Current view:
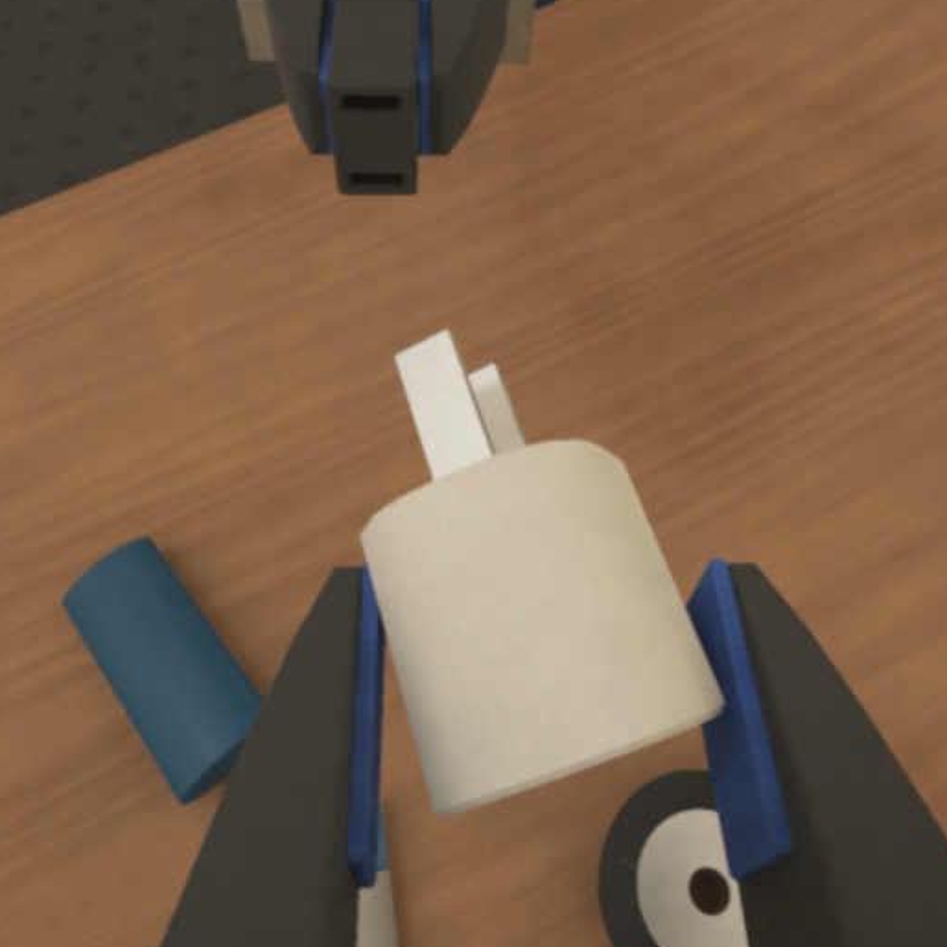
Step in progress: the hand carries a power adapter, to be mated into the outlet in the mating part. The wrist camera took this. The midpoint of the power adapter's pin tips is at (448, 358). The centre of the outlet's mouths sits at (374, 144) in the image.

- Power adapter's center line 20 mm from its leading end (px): (508, 531)
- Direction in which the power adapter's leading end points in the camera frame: [-0.31, -0.84, 0.44]
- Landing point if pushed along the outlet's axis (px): (446, 164)
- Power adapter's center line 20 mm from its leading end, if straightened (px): (450, 531)
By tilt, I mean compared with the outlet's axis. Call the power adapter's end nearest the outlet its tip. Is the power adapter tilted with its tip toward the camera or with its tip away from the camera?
It's tilted 8° with its tip toward the camera.
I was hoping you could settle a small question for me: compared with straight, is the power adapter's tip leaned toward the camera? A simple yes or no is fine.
Yes
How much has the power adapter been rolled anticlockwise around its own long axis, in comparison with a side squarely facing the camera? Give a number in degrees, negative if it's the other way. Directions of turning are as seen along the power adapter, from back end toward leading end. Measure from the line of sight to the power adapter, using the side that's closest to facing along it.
18
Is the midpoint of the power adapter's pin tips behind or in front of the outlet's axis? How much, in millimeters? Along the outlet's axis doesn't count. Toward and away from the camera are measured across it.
Behind, 3 mm
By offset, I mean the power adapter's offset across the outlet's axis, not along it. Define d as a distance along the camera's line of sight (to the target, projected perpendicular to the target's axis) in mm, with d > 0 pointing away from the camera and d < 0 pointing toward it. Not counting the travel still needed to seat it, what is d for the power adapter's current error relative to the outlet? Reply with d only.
3
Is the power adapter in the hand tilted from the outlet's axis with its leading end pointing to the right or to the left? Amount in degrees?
Left, 17°
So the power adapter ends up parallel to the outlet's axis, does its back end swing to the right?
No
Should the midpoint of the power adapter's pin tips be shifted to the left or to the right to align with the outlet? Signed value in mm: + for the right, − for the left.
-9
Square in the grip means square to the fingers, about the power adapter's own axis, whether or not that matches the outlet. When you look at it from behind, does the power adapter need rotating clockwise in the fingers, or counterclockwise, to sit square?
clockwise
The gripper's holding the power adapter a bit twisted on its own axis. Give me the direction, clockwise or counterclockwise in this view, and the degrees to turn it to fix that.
Clockwise, 27°
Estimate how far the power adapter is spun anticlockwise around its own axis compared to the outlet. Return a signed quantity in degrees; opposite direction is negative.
28
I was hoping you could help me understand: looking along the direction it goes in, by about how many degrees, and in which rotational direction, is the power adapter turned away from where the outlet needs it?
28° counterclockwise
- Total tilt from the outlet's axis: 19°
